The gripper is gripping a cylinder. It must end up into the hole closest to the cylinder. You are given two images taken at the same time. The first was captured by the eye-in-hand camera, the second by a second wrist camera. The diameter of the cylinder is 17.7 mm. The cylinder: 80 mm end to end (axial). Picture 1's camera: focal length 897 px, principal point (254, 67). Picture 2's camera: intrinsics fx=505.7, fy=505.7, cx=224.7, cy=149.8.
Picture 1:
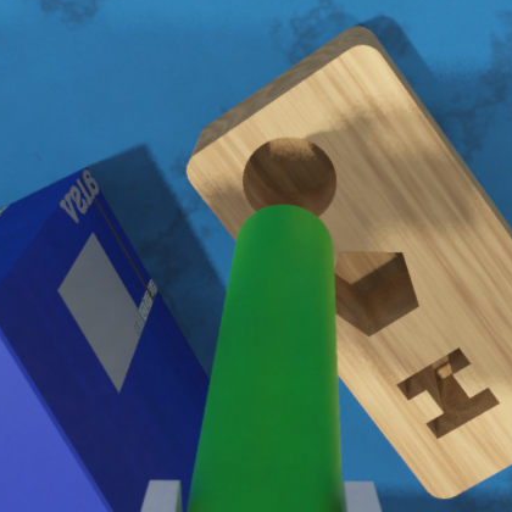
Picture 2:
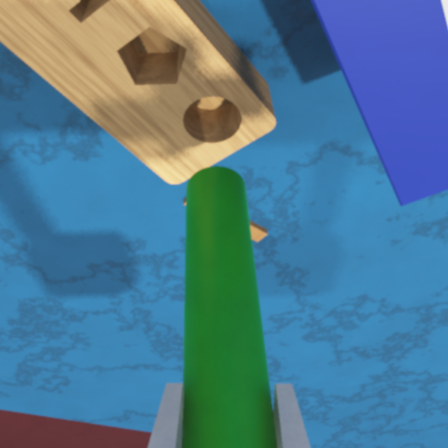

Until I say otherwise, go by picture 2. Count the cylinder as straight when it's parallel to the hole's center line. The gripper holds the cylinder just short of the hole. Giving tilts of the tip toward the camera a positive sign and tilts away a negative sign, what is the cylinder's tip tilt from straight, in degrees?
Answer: -3°

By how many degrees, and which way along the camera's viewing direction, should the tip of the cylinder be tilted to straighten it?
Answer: 3° toward the camera

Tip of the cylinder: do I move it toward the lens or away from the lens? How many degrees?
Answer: Toward the lens, 3°
